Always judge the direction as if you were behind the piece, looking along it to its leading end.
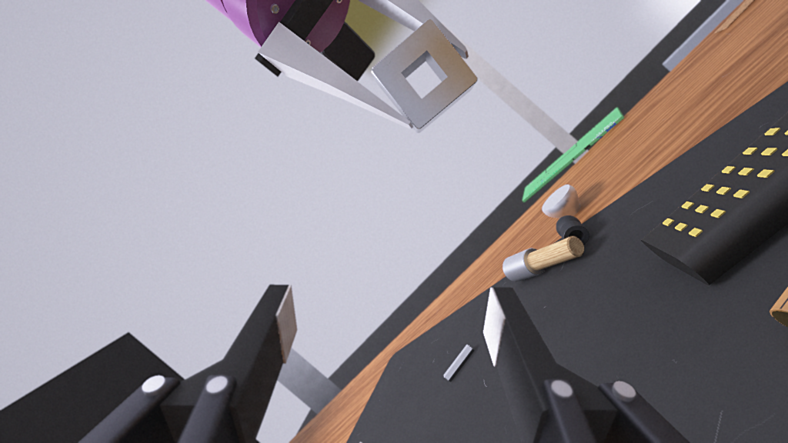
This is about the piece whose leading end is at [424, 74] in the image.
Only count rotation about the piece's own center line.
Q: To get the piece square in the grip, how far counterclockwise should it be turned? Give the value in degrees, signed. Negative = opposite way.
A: -12
